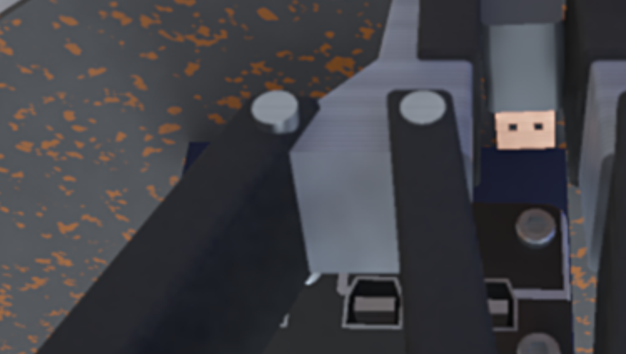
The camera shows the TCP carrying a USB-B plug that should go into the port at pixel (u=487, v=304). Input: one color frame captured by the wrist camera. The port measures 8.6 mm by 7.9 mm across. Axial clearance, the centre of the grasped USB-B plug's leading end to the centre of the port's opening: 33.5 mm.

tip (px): (525, 127)
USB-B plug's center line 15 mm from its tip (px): (523, 65)
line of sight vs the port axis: 24°
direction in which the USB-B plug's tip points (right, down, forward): [0.06, 0.64, 0.77]
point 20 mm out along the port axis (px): (489, 247)
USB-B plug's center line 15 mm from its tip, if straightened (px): (529, 65)
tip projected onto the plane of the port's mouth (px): (517, 236)
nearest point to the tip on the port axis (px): (490, 201)
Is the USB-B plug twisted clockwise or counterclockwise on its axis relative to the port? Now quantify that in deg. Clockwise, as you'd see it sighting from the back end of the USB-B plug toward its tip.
counterclockwise, 1°
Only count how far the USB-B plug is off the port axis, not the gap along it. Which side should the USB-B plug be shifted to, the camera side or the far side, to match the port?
The camera side, 12.5 mm.
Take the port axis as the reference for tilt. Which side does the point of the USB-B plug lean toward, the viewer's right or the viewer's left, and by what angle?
The viewer's right, 3°
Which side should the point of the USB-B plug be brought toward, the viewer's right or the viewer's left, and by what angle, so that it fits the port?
The viewer's left, 3°
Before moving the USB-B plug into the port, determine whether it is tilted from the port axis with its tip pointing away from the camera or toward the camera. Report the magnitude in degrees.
0°
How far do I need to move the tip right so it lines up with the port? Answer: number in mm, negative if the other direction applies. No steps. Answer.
-4.4
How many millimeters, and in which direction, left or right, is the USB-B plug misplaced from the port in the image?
4.4 mm, right
